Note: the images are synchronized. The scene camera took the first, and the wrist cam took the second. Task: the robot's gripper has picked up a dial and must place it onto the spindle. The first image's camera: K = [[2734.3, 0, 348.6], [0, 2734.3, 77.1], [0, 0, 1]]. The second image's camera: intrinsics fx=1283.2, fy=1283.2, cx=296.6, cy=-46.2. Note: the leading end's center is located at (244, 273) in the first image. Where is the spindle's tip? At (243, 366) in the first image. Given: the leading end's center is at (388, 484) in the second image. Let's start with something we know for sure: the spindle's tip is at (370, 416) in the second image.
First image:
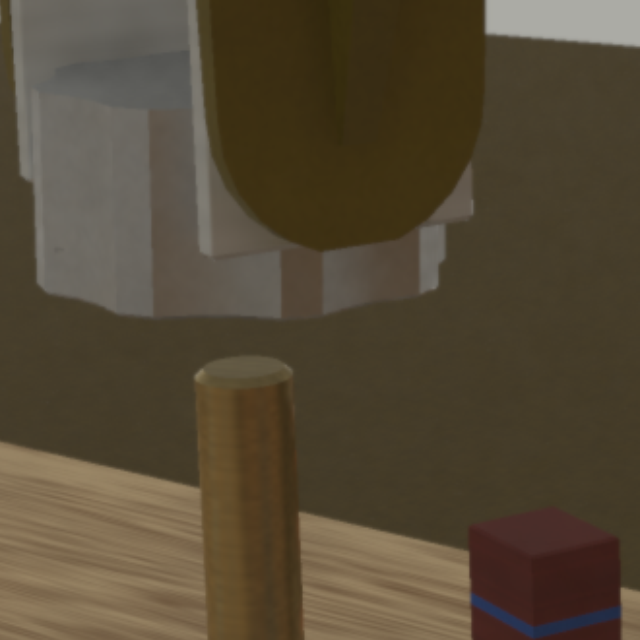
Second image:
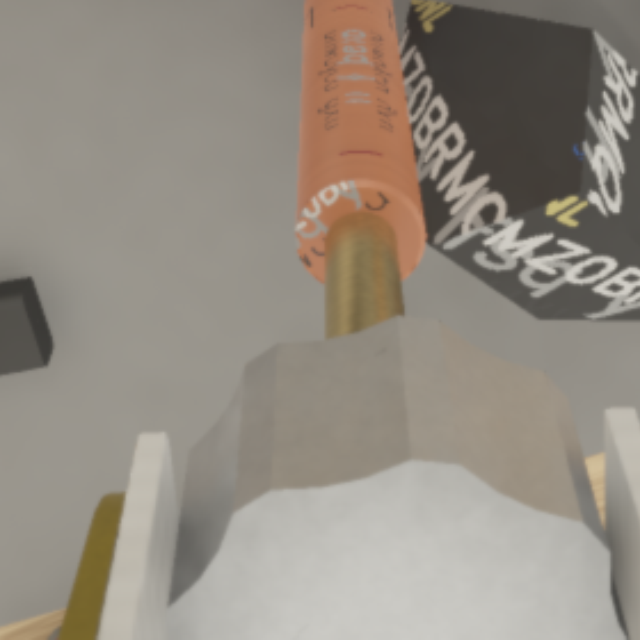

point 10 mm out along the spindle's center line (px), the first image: (238, 250)
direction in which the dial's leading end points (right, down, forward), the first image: [0.01, 0.99, 0.15]
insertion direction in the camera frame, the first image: [0.04, 0.99, 0.17]
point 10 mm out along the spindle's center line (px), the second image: (374, 495)
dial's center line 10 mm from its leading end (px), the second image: (394, 578)
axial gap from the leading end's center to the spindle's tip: 7.6 mm
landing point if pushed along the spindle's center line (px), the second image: (384, 425)
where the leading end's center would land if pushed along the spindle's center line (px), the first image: (248, 361)

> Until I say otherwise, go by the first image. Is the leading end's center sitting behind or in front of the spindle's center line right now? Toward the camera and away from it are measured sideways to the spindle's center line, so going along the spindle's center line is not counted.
behind

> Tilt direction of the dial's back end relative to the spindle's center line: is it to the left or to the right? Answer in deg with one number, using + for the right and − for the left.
1

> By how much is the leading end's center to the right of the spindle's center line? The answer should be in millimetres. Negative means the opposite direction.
0.4

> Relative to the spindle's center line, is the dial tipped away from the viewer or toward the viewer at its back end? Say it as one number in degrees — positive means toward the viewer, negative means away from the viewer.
-1
